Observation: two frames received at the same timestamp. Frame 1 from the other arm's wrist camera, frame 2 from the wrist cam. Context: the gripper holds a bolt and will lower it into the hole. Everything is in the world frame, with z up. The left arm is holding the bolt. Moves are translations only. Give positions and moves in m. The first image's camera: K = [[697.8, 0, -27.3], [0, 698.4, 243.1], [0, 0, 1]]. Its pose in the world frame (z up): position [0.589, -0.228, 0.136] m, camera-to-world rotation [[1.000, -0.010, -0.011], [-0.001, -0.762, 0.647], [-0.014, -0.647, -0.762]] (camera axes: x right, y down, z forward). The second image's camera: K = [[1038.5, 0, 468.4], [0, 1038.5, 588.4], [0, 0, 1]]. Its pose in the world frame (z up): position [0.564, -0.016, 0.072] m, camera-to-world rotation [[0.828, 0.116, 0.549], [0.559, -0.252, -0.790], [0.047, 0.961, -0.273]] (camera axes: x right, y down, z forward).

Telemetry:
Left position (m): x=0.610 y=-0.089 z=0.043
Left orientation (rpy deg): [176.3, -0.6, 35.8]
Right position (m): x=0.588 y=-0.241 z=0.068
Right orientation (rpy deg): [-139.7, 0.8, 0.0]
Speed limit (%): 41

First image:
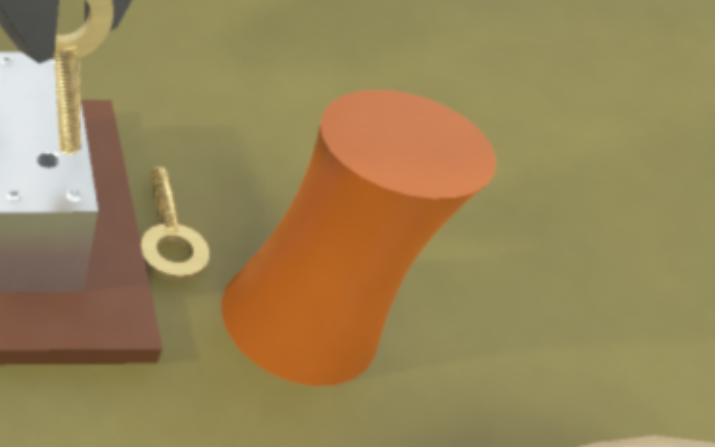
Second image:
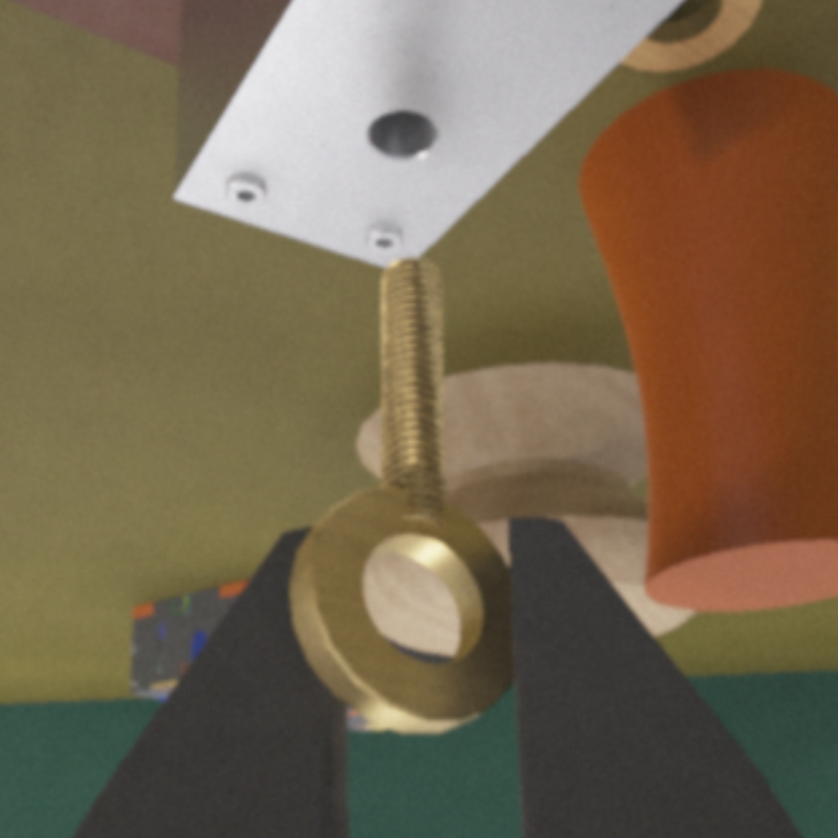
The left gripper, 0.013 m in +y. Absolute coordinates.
x=0.610 y=-0.076 z=0.043
